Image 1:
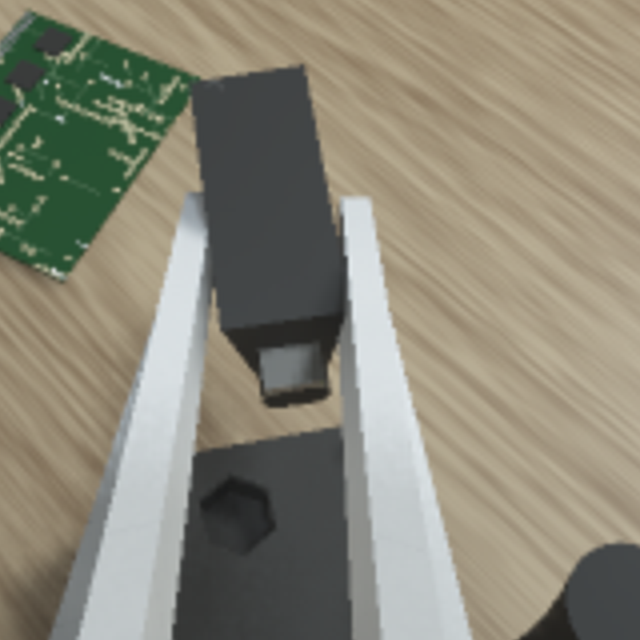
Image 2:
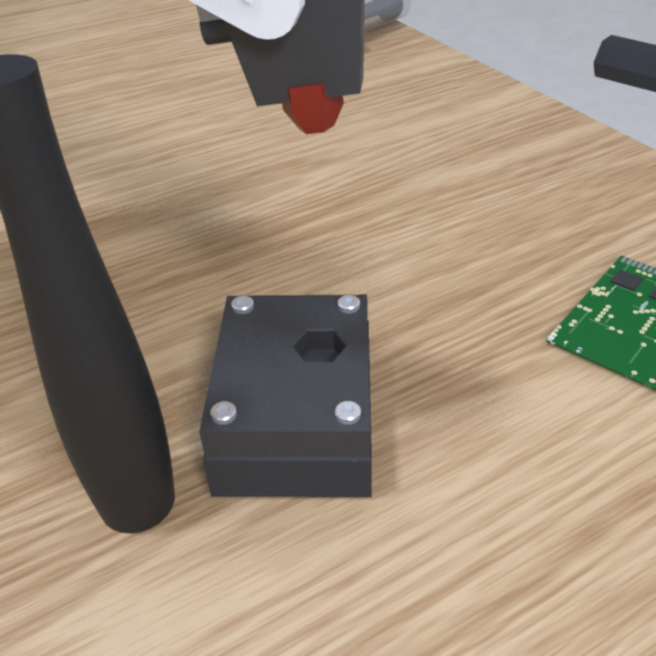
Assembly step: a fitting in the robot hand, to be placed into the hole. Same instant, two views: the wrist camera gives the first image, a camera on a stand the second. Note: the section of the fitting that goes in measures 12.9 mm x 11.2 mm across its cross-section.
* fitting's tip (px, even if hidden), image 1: (283, 319)
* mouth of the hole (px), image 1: (236, 514)
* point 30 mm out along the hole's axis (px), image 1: (235, 452)
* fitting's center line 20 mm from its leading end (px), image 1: (276, 266)
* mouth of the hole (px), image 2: (319, 344)
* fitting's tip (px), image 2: (316, 127)
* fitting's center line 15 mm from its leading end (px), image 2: (304, 55)
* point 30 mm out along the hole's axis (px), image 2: (314, 257)
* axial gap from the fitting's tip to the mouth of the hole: 69 mm
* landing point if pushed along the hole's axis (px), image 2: (327, 364)
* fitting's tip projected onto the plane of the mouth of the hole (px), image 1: (275, 494)

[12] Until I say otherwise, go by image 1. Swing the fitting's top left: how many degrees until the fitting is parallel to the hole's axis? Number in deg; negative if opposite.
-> -4.3

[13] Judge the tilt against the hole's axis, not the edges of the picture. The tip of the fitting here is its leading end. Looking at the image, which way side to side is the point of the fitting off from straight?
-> Right

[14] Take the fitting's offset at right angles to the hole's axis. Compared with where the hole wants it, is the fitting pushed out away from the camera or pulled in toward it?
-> Pushed out

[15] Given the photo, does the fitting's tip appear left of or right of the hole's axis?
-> right

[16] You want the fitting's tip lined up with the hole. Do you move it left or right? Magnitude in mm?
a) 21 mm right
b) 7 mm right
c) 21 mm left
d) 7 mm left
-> d

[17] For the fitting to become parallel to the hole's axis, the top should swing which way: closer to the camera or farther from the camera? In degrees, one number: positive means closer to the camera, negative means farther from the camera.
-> -8.6

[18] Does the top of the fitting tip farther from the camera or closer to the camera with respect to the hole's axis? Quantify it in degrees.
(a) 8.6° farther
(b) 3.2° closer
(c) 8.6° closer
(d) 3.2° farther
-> c

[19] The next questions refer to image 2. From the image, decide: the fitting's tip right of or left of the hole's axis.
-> right

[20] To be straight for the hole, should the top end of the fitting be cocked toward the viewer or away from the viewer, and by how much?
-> Toward the viewer, 6.5°
